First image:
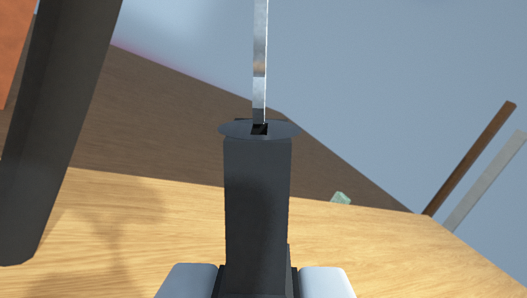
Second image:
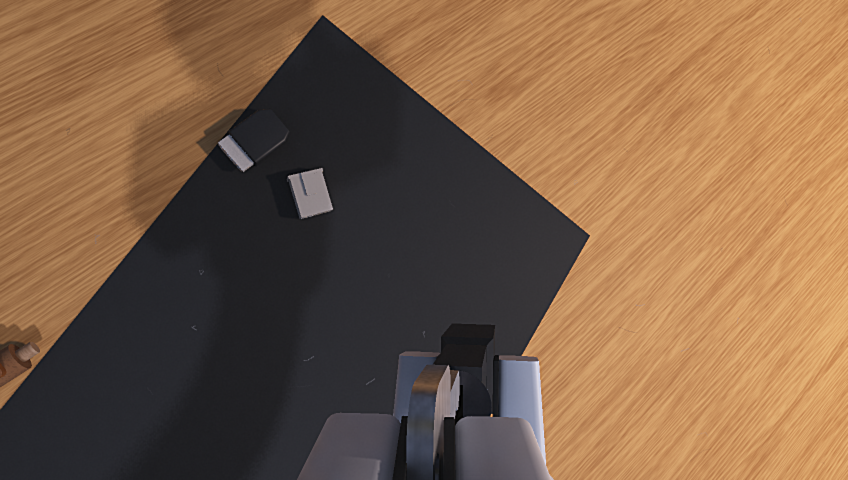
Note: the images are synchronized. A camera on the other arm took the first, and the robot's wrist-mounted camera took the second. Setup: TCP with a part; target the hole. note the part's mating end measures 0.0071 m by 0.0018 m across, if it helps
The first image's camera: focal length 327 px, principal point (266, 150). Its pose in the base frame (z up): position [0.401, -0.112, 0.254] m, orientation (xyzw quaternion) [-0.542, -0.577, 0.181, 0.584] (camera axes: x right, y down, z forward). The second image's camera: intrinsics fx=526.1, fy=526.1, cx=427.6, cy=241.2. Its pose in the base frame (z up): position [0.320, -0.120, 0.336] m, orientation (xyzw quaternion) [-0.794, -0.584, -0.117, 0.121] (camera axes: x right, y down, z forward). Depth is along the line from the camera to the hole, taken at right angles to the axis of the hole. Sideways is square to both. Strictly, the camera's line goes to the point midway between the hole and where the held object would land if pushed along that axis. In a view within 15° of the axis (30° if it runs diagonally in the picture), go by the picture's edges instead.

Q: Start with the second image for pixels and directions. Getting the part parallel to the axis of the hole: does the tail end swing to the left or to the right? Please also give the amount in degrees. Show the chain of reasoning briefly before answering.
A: Leading end at (454, 386)
30 mm back along its center line: (434, 441)
If it were straight, that would be at (432, 441)
The difference has a component of 2.1 px to the right
At about 7.82 px/mm, that's 2.1 / 7.82 = 0.3 mm
Its tail end leans asin(0.3 / 30) = 1° that way, so its leading end points to the left
=> 1° left

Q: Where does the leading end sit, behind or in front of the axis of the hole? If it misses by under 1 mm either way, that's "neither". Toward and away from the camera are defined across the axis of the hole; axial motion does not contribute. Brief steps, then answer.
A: The second image: leading end at (454, 386), hole at (456, 405)
The first image: leading end at (258, 122), hole at (259, 128)
Let g be the gap along the axis, d the offset away from the second image's camera, and s the offset to the right in the second image
s ≈ -1.5 mm
In the second image it looks -3.2 mm out along the axis: 0.28 g + 0.96 d + 0.03 s = -3.2
In the first image it looks 1.1 mm out along the axis: 0.97 g - 0.23 d - 0.09 s = 1.1
Solving: g = 0.2 mm, d = -3.3 mm
=> in front
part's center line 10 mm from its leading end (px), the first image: (260, 60)
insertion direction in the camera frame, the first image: [-0.02, 0.95, 0.31]
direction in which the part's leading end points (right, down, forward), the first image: [-0.03, 0.95, 0.31]
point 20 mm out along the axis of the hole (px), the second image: (443, 442)
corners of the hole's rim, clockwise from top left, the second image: (449, 384), (463, 385), (462, 427), (449, 426)
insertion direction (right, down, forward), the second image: [0.14, 0.03, 0.99]
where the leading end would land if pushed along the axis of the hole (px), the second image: (454, 385)
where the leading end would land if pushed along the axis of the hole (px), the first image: (258, 123)
